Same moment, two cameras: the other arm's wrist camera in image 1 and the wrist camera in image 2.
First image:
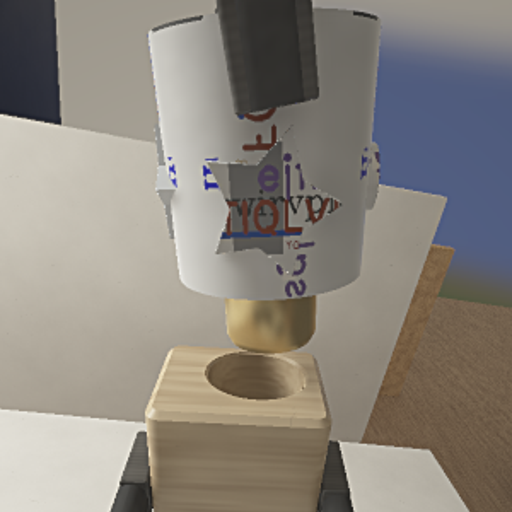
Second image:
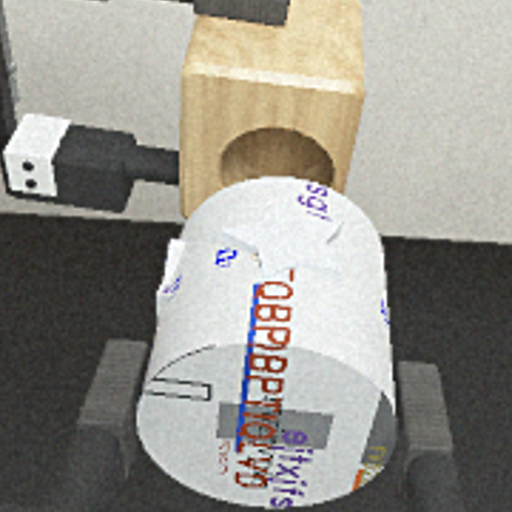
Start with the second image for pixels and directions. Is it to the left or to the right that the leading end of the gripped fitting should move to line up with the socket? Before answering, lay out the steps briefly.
Tip at (284, 217), socket at (275, 177)
Gap along the axis ≈ 12.9 mm
Pushed straight in, it lands at (286, 189)
Its miss has a component of 11.4 px to the right
Scale that way ≈ 3.19 px/mm
Offset = 11.4 / 3.19 = 3.6 mm
Final answer: left
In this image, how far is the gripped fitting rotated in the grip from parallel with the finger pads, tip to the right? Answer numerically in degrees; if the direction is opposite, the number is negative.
0
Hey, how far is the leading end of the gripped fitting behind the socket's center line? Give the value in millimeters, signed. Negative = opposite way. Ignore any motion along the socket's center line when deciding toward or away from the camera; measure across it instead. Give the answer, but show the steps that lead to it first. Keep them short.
The second image: tip at (284, 217), socket at (275, 177)
The first image: tip at (271, 336), socket at (256, 373)
Let g be the gap along the axis, d the offset away from the second image's camera, and s the offset to the right in the second image
s ≈ 3.6 mm
In the second image it looks 11.5 mm out along the axis: 0.62 g + 0.78 d - 0.01 s = 11.5
In the first image it looks 13.2 mm out along the axis: 0.89 g + 0.03 d + 0.46 s = 13.2
Solving: g = 12.8 mm, d = 4.6 mm
Final answer: 4.6
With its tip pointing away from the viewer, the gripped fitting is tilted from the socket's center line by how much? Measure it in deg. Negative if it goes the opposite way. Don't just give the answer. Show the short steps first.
If it were straight, the gripped fitting would be seen about 41° from end-on
It's seen about 36° from end-on
Its tail end leans 41 - 36 = 5° toward the viewer, so its tip points away from the viewer
Final answer: 5
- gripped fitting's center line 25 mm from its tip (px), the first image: (269, 264)
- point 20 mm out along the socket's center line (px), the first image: (260, 320)
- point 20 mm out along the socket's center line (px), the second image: (272, 220)
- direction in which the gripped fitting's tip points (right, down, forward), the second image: [0.05, -0.68, 0.73]
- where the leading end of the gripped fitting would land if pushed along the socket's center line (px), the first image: (268, 369)
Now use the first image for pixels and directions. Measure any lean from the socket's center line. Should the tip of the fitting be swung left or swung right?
It should be swung left.
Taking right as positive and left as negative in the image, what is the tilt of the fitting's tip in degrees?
6°
